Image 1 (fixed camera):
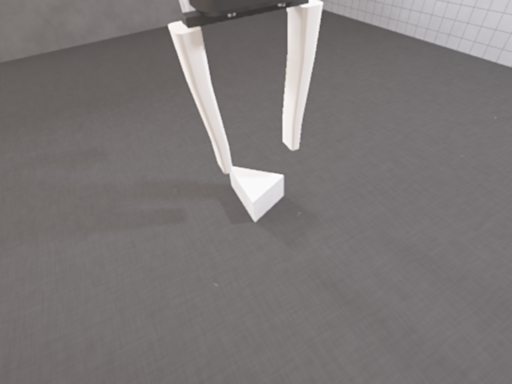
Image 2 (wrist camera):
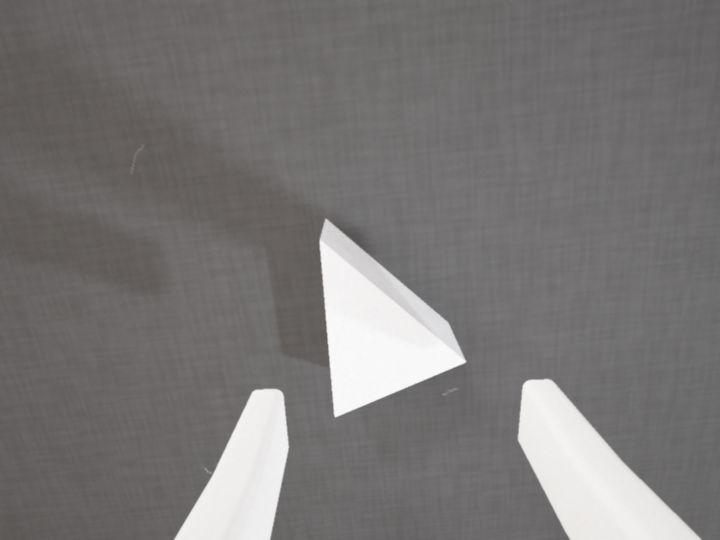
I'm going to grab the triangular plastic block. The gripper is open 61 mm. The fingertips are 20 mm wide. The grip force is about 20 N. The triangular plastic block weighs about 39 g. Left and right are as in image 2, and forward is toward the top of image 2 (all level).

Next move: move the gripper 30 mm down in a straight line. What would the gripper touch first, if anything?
Nothing
